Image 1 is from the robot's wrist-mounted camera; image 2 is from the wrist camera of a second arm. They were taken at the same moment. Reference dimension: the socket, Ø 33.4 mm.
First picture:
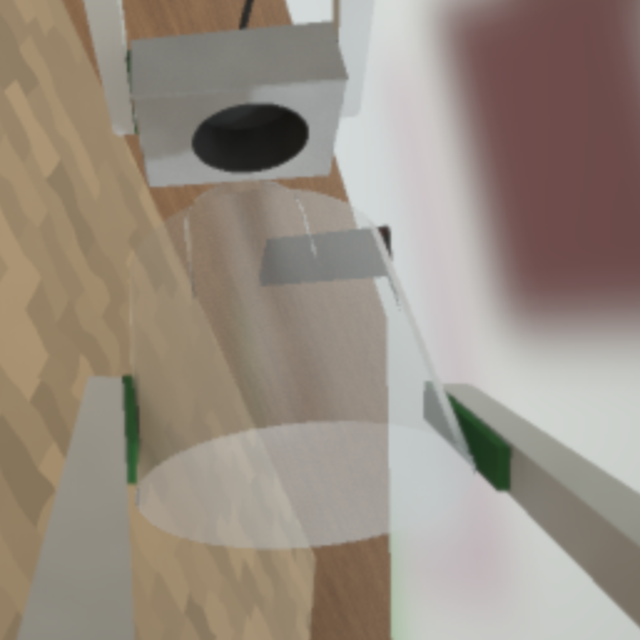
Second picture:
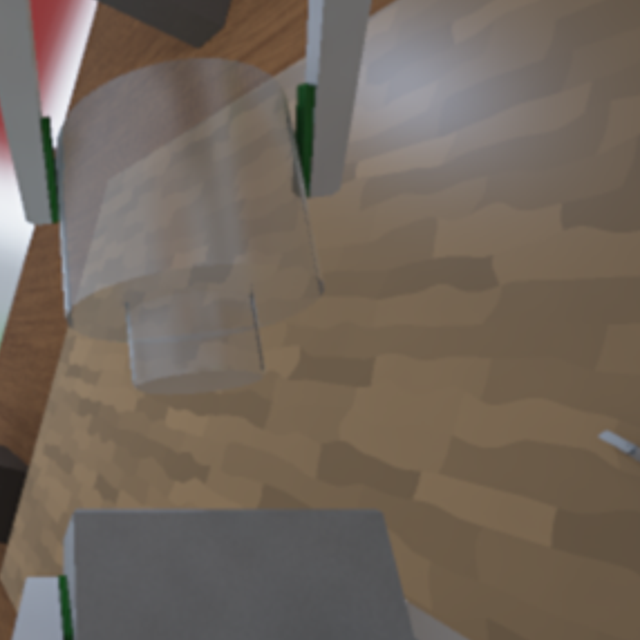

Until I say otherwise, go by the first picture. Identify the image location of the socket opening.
(249, 140)
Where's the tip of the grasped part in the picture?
(242, 217)
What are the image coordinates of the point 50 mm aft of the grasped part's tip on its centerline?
(283, 416)
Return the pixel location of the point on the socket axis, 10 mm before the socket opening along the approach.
(254, 169)
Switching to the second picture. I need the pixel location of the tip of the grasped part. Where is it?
(198, 383)
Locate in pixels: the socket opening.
(180, 525)
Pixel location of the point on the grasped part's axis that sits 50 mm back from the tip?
(173, 187)
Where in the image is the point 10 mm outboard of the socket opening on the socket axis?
(175, 479)
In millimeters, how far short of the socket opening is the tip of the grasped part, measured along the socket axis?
30 mm
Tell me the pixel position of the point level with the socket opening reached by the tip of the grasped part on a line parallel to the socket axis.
(215, 520)
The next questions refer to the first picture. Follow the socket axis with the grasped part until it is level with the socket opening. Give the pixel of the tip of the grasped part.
(230, 124)
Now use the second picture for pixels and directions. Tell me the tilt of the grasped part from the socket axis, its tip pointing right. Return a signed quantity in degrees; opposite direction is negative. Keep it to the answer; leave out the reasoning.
0
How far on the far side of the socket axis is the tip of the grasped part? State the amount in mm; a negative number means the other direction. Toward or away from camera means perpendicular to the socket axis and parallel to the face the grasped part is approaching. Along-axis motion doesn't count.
-7
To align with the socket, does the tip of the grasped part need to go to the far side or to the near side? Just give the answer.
Far side
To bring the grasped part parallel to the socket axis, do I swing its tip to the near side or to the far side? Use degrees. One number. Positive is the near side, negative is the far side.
10
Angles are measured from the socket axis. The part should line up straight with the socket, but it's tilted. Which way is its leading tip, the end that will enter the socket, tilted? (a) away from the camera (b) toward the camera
a
